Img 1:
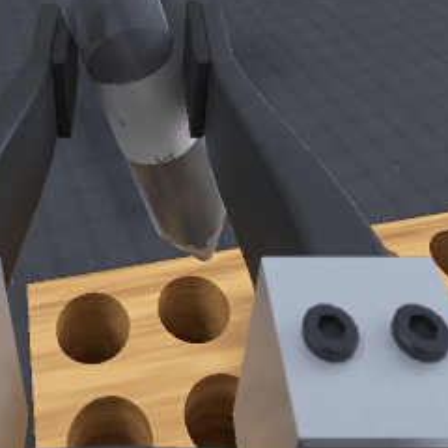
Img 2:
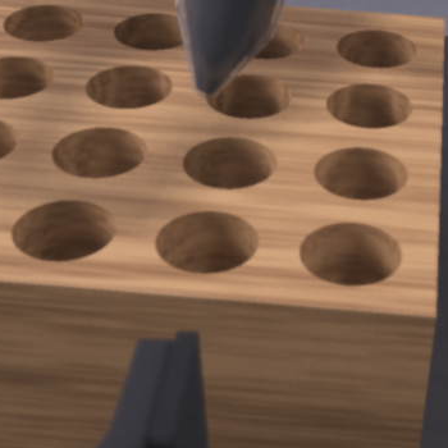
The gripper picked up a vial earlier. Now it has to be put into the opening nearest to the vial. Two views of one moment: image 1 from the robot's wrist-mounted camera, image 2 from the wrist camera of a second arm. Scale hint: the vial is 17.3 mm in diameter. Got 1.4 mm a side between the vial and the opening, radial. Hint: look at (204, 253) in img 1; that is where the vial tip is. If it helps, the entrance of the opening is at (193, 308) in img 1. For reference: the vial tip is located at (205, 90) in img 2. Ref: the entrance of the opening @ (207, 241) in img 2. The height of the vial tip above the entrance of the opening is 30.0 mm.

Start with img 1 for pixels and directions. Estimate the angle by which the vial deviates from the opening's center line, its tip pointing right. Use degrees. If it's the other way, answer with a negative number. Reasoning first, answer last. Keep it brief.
Tip at (204, 253)
50 mm back along its center line: (148, 103)
If it were straight, that would be at (221, 94)
The difference has a component of 71.5 px left
At about 5.01 px/mm, that's 71.5 / 5.01 = 14.3 mm
Its top leans asin(14.3 / 50) = 17° that way, so its tip points right
=> 17
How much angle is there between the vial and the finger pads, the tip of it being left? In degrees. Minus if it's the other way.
-17
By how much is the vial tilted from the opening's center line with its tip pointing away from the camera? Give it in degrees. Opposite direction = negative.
3
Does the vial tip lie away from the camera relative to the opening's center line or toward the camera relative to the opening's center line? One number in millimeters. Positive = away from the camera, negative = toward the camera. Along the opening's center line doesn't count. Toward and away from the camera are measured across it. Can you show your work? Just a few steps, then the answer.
Img 1: tip at (204, 253), opening at (193, 308)
Img 2: tip at (205, 90), opening at (207, 241)
Let g be the gap along the axis, d the offset away from img 1's camera, and s the offset to the right in img 1
s ≈ 1.5 mm
In img 1 it looks 12.3 mm out along the axis: 0.53 g + 0.84 d - 0.01 s = 12.3
In img 2 it looks 26.7 mm out along the axis: 0.8 g - 0.5 d + 0.33 s = 26.7
Solving: g = 30.1 mm, d = -4.3 mm
=> -4.3
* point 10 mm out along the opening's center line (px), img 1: (195, 286)
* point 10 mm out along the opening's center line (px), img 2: (204, 198)
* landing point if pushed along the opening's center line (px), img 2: (212, 227)
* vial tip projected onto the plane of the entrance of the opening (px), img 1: (197, 324)
